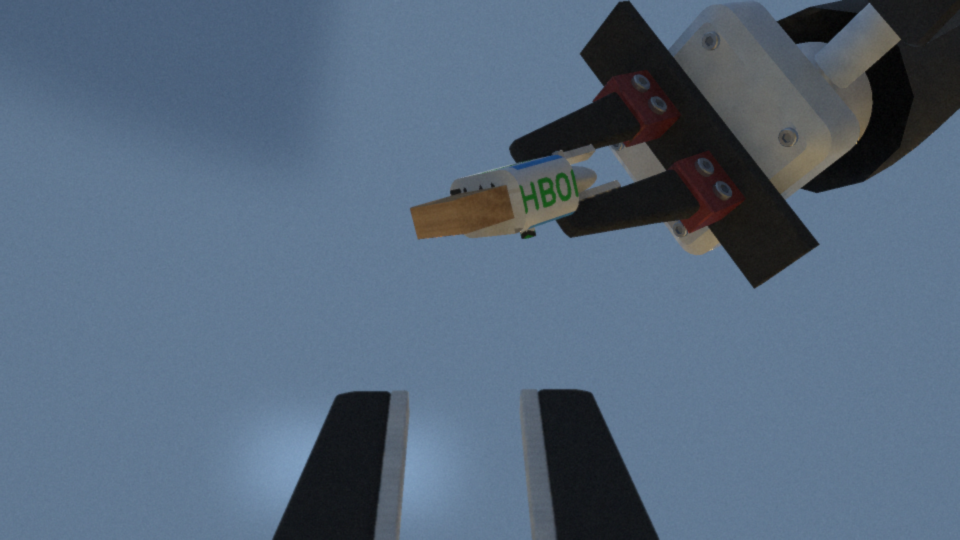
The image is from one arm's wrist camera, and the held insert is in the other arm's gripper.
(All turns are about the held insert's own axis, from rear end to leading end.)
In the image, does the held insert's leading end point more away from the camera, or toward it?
Toward
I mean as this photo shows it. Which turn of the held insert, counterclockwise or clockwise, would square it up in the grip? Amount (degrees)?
Counterclockwise, 29 deg
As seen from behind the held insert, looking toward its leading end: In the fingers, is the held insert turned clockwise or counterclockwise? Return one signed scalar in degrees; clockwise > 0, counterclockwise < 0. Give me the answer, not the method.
-29
